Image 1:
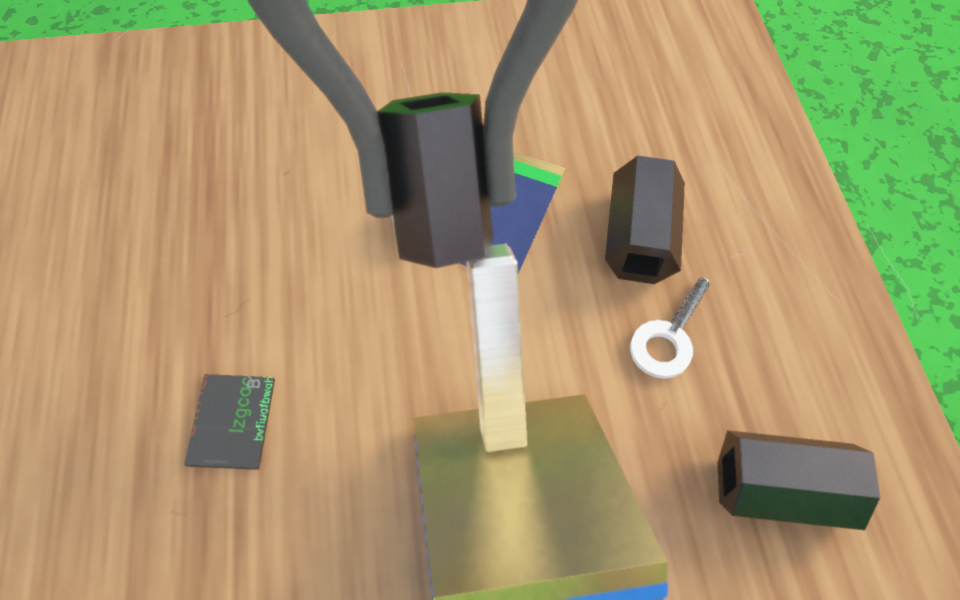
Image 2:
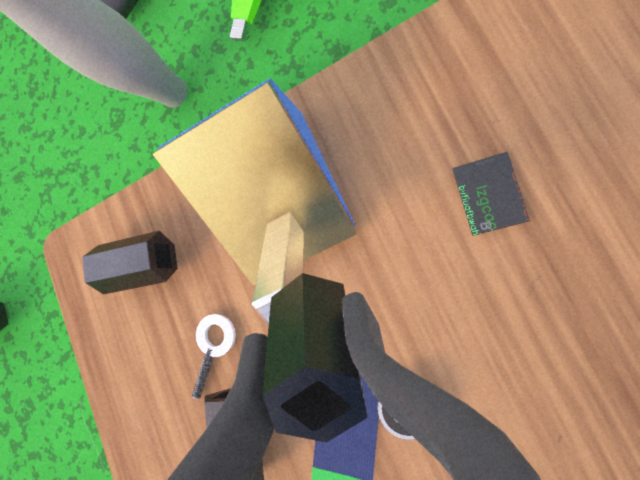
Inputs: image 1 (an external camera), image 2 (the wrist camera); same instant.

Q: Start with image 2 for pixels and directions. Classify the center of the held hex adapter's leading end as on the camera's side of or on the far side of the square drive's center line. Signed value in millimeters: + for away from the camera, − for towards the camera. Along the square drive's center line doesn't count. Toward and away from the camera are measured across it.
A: -3.7
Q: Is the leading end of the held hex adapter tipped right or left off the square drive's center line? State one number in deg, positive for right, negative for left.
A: -2
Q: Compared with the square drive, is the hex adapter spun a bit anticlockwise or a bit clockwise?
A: anticlockwise
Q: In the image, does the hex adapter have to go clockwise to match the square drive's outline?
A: Yes.
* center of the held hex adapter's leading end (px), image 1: [447, 249]
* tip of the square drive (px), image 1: [490, 252]
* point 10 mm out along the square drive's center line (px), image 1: [488, 217]
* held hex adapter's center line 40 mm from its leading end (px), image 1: [429, 103]
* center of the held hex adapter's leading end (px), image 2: [311, 306]
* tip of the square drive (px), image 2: [276, 312]
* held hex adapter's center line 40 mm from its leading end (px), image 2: [316, 406]
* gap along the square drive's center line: 1.0 mm
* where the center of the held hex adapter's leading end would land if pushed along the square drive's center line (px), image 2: [311, 304]
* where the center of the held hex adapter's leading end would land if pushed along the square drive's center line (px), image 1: [447, 252]
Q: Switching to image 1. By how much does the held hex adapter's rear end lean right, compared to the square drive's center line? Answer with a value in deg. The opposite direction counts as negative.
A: -1
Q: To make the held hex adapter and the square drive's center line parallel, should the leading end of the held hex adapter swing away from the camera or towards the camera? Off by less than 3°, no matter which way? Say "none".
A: none
